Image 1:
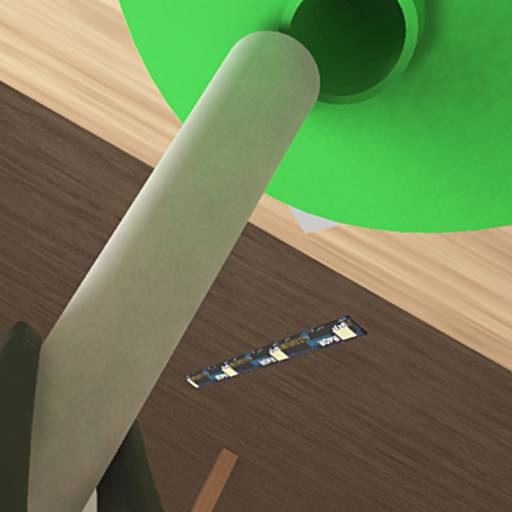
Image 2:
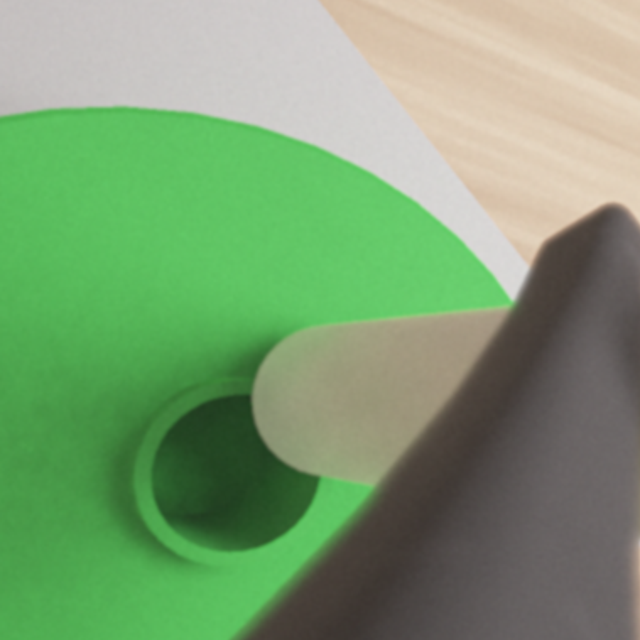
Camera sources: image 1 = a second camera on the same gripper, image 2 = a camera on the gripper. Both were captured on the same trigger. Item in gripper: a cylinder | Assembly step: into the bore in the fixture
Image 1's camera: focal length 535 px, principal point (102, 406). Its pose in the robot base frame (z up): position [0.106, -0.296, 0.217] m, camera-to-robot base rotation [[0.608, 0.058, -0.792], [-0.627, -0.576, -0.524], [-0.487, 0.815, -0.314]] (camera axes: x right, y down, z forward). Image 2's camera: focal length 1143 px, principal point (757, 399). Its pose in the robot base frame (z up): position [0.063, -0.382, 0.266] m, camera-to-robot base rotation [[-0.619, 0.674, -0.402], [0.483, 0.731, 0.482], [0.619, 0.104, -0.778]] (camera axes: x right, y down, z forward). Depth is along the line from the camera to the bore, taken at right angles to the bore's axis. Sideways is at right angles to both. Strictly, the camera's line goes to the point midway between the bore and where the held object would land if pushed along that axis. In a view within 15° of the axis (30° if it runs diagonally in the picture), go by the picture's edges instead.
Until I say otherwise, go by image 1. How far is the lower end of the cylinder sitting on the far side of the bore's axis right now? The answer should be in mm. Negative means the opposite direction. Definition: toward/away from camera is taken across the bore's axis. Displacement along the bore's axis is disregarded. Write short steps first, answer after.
Image 1: tip at (270, 81), bore at (343, 41)
Image 2: tip at (331, 400), bore at (239, 473)
Let g be the gap along the axis, d the offset away from image 1's camera, and s the offset to the right in image 1
s ≈ -8.0 mm
In image 1 it looks 10.8 mm out along the axis: 0.54 g + 0.84 d + 0.05 s = 10.8
In image 2 it looks -14.0 mm across the axis (down is positive): -0.95 d + 0.33 s = -14.0
Solving: g = 2.1 mm, d = 12.0 mm
Answer: 12.0
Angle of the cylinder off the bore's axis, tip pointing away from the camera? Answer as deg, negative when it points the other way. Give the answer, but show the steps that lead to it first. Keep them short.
Tip at (270, 81)
50 mm back along its center line: (153, 274)
If it were straight, that would be at (158, 261)
The difference has a component of 14.7 px further from the camera
At about 3.25 px/mm, that's 14.7 / 3.25 = 4.5 mm
Its rear end leans asin(4.5 / 50) = 5° that way, so its tip points nearer to the camera
Answer: -5
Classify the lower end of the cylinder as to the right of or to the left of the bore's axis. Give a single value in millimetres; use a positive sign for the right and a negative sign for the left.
-8.0
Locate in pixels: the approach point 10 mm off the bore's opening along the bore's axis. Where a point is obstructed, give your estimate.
(323, 75)
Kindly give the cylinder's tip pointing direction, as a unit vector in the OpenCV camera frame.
[0.49, -0.84, 0.23]
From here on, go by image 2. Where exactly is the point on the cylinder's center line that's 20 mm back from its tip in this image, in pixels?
(390, 402)
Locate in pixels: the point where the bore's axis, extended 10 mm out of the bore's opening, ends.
(261, 486)
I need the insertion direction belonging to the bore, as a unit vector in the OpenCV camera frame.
[-0.62, -0.10, 0.78]
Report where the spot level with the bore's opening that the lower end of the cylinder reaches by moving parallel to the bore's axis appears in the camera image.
(327, 398)
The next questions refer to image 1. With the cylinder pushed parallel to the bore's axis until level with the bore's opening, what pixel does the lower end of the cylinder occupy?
(274, 75)
